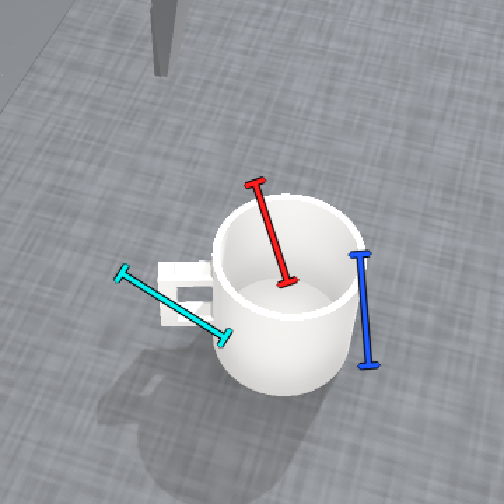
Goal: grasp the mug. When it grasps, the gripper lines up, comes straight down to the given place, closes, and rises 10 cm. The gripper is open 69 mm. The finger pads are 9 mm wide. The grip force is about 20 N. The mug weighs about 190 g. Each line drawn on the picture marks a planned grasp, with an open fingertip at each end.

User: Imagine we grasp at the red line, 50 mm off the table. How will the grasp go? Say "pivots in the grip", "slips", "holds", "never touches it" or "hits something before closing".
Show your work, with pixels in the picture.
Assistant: Open fingertips: (255, 182) and (287, 282)
Way in: clear.
The fingers overlap it by 27 mm from their tips.
Width at the pads: 3 mm
Once gripped, the pads press on it about 5° from head-on.
Weight: about 190 g
Center of mass: (273, 302), 36 mm horizontally from the middle of where it's gripped
The pads can hold that.
Answer: holds
